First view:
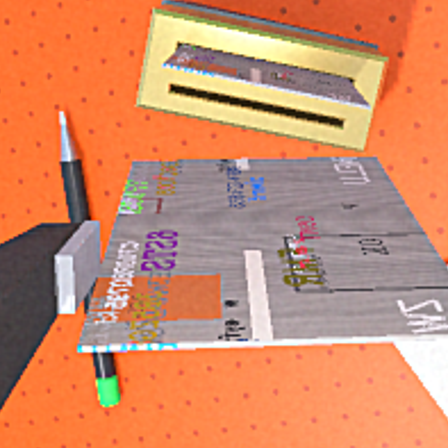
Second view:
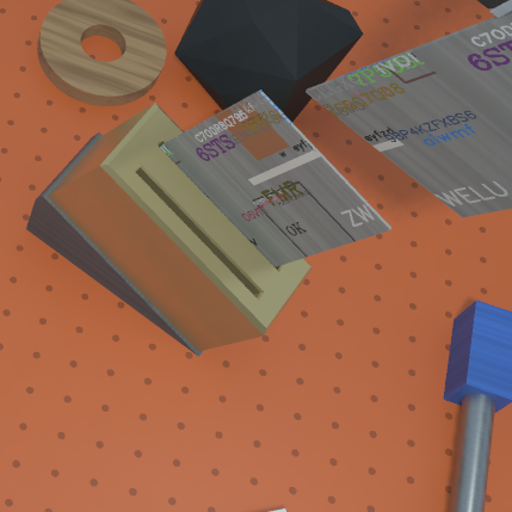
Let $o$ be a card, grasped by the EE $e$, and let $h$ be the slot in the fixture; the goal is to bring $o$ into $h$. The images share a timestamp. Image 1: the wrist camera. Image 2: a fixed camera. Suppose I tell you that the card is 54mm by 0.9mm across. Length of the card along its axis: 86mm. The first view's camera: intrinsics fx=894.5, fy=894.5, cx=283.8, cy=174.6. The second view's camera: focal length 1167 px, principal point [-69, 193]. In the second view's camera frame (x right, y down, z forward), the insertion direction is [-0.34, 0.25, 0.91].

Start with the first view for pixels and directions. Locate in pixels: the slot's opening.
[257, 106]

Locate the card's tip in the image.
[255, 160]

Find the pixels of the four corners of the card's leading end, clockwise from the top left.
[139, 160], [370, 156], [369, 160], [139, 164]

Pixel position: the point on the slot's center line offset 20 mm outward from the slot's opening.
[257, 116]

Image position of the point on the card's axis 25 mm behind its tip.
[261, 195]

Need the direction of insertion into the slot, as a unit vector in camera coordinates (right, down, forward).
[-0.03, -0.22, 0.97]

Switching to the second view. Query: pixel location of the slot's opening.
[199, 232]

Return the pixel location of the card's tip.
[385, 154]

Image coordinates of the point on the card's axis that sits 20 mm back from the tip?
[446, 137]

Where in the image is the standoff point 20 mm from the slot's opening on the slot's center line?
[236, 217]

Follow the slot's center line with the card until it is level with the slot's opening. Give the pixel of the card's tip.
[199, 230]

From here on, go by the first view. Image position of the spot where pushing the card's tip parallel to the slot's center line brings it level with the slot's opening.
[256, 104]

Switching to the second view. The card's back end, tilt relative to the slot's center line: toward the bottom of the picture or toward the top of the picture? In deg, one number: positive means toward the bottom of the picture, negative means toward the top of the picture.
5

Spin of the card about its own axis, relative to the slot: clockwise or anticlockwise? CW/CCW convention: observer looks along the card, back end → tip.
anticlockwise

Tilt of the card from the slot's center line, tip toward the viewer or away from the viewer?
away

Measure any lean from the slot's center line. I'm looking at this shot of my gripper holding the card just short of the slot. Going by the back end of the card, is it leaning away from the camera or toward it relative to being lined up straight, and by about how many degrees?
Toward the camera, 2°

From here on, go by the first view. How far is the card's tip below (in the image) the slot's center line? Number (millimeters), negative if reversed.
-0.4
